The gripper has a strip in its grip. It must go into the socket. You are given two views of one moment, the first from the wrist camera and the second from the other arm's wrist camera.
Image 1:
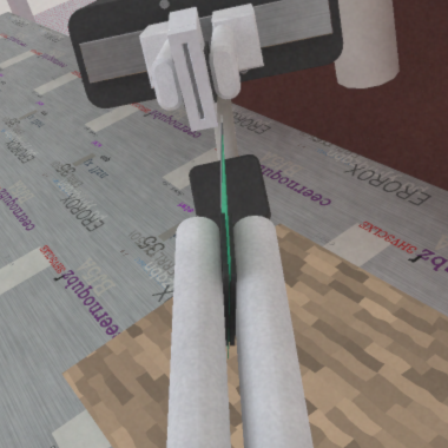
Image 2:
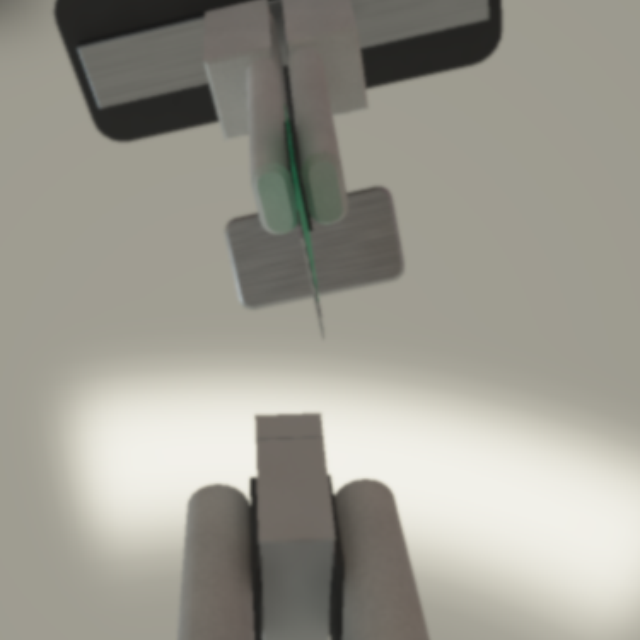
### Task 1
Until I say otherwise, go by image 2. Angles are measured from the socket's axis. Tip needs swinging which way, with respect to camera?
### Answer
Toward the camera.
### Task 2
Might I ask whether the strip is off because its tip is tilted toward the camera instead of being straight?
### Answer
No
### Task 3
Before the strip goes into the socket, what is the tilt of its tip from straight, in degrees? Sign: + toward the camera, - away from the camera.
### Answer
-2°
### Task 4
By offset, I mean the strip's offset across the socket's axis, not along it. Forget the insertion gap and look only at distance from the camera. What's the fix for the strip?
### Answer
Move it toward the camera.
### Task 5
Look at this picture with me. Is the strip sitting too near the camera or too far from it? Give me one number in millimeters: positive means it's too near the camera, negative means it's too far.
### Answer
-2 mm
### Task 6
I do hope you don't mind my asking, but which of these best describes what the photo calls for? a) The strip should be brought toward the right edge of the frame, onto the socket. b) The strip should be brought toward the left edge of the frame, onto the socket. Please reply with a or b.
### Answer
b
